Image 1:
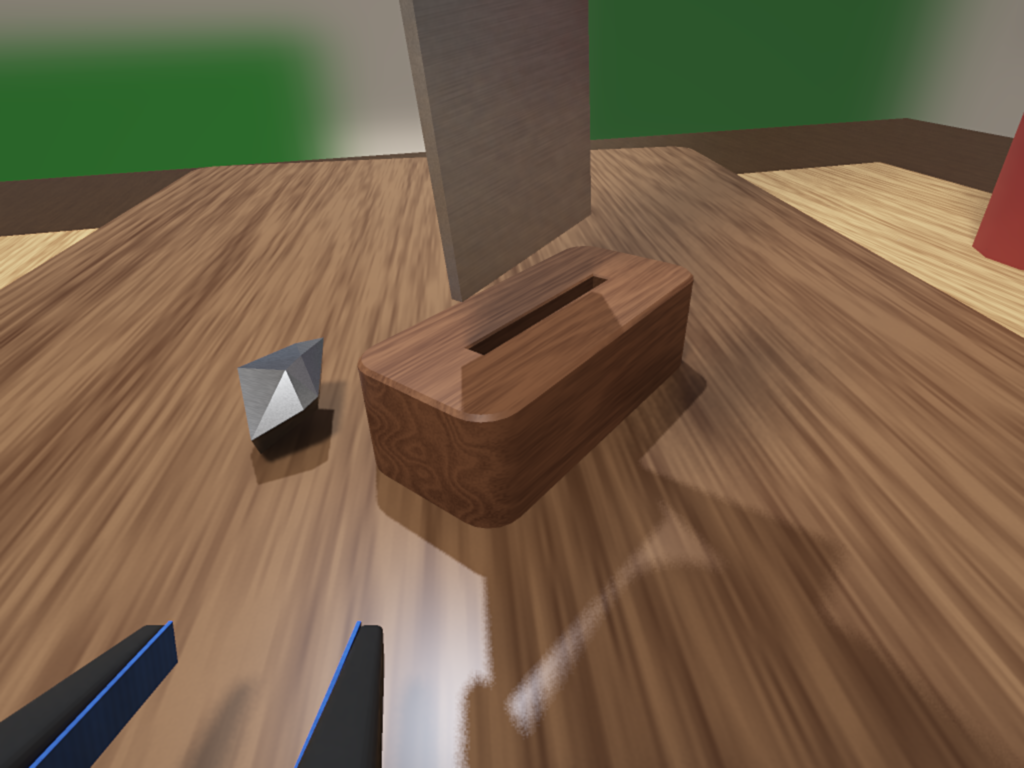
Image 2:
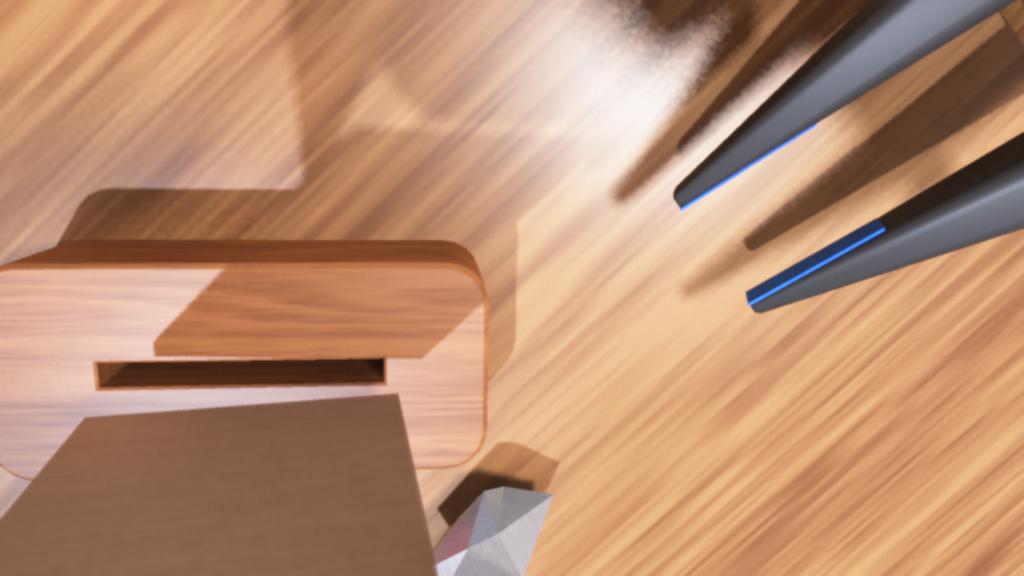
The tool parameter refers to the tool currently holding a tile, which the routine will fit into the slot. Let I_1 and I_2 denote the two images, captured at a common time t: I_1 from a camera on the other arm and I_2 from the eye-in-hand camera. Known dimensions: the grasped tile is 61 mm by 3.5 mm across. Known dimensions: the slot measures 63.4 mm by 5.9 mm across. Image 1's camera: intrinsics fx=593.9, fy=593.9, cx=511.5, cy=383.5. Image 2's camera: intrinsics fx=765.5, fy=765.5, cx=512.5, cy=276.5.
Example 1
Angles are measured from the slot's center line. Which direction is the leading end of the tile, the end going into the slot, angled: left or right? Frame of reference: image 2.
left
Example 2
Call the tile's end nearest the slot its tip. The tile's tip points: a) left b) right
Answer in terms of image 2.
a
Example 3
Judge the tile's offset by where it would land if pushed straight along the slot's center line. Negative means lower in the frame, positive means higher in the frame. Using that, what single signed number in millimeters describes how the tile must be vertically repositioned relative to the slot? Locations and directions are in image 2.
+2.2 mm
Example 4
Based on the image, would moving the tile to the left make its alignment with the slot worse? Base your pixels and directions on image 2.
No
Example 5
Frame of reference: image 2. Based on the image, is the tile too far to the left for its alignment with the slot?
No
